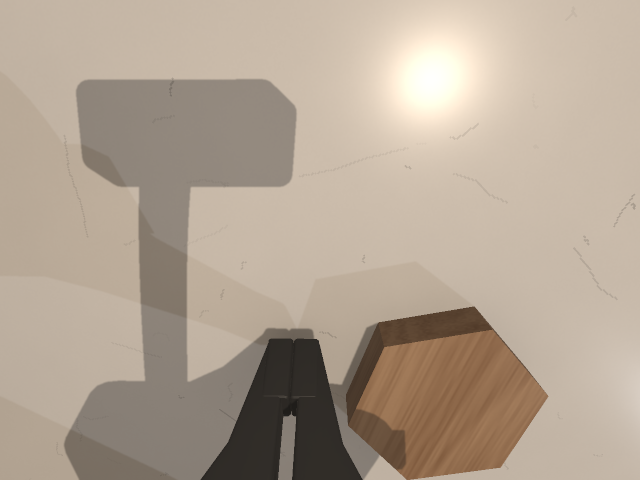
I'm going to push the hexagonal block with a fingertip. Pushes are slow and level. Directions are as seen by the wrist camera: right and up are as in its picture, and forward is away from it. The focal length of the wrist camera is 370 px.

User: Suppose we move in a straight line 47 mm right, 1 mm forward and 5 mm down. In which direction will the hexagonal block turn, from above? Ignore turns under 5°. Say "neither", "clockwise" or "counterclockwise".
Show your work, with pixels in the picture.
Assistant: The push goes from (294, 348) to (427, 362).
In the picture, it goes mostly right.
The center of mass is at (439, 395). Projected to the push's height, it's at (438, 391).
The push's line passes above the center of mass.
Pushing right, above the center of mass, turns it clockwise.
Answer: clockwise
